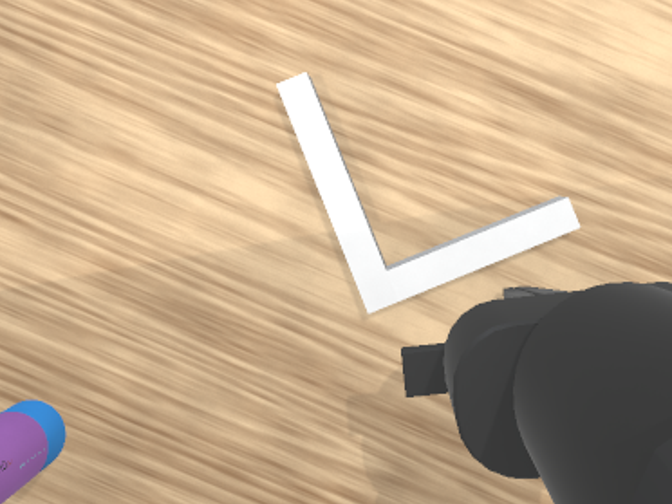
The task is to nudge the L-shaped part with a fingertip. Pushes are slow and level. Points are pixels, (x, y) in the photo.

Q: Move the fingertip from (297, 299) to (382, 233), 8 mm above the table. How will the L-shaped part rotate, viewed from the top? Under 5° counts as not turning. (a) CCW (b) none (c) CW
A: b
